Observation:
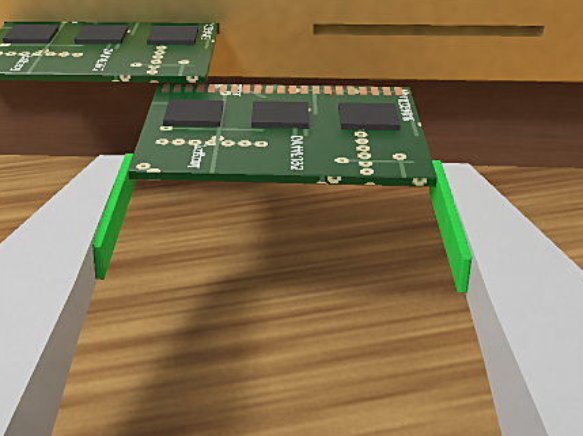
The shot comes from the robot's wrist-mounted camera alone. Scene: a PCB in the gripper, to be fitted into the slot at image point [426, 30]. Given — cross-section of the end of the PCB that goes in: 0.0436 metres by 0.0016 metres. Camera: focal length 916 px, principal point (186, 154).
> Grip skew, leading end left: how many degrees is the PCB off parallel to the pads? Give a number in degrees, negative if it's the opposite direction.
0
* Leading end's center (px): (282, 89)
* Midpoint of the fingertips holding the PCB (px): (280, 171)
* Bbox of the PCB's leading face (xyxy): [160, 83, 407, 95]
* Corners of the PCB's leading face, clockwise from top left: (160, 83), (407, 86), (406, 95), (160, 91)
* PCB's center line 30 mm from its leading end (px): (280, 165)
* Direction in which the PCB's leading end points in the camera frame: [0.10, -0.44, 0.89]
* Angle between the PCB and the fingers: 0°
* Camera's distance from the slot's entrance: 18.8 cm
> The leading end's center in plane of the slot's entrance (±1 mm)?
No
